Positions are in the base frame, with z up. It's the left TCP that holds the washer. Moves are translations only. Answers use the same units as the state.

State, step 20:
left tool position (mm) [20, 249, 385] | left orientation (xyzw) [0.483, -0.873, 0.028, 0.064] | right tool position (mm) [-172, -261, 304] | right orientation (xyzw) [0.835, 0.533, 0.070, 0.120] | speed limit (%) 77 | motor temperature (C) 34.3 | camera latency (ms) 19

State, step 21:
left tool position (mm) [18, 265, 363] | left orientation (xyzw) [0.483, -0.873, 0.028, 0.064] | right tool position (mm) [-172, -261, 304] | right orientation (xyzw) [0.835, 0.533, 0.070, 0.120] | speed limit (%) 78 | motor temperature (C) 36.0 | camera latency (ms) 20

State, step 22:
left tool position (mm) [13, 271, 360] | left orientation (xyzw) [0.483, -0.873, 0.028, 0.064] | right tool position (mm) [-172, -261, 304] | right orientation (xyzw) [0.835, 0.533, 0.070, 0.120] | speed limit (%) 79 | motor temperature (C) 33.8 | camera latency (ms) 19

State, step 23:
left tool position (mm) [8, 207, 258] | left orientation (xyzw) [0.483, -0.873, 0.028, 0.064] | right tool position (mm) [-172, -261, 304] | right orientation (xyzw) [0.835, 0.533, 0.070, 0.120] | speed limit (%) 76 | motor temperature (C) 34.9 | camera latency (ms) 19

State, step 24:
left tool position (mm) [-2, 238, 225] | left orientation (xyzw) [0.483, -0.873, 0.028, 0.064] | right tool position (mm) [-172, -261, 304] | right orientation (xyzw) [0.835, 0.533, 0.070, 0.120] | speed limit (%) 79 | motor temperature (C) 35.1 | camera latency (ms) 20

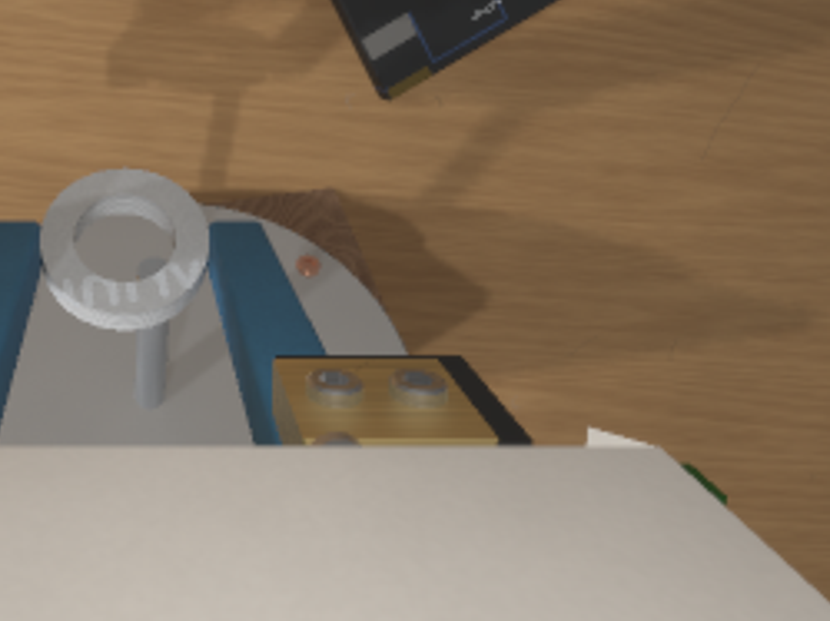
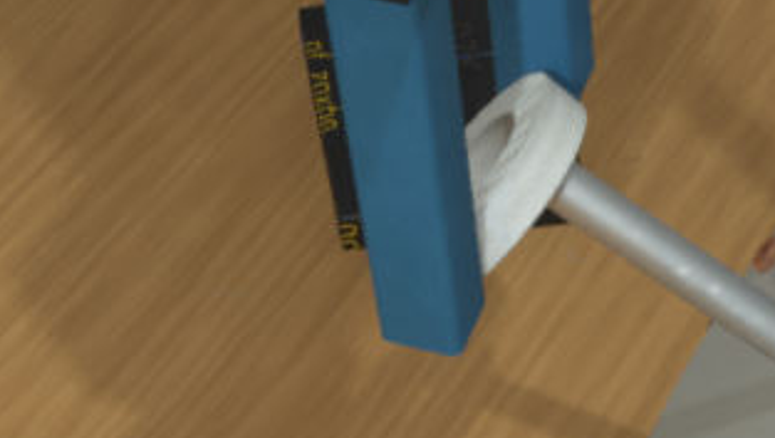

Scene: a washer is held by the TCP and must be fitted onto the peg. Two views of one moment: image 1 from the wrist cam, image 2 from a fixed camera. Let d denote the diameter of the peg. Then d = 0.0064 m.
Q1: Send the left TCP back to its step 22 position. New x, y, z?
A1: [13, 271, 360]
